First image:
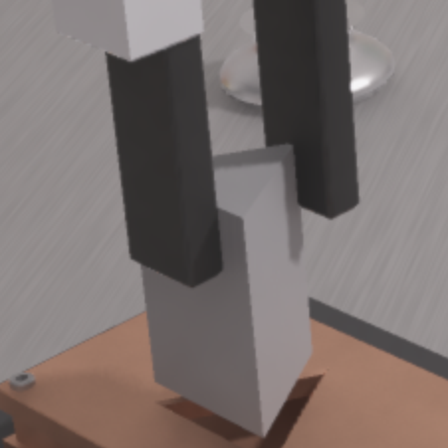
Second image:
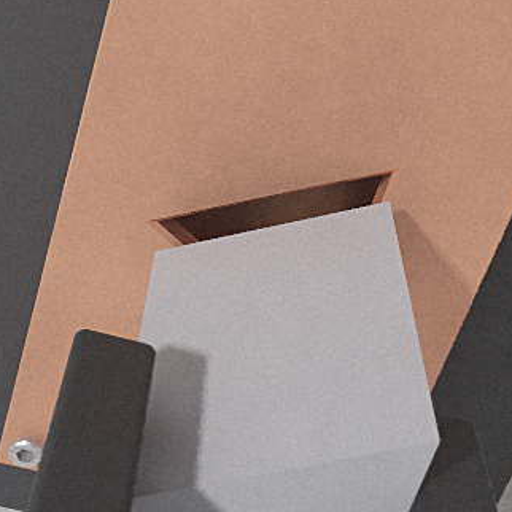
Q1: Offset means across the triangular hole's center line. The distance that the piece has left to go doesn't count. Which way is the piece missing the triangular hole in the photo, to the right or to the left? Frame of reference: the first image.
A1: It's missing it to the left.
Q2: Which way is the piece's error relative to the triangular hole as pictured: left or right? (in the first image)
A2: Left
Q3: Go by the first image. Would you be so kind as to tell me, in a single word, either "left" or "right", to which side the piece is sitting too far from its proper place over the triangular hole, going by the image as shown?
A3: left
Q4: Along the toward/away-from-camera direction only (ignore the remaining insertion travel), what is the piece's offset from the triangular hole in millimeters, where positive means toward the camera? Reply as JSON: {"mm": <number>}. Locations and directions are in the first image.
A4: {"mm": -1.7}
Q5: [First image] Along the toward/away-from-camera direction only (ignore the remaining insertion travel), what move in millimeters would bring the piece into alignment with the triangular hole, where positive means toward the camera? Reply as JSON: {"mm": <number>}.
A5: {"mm": 1.7}
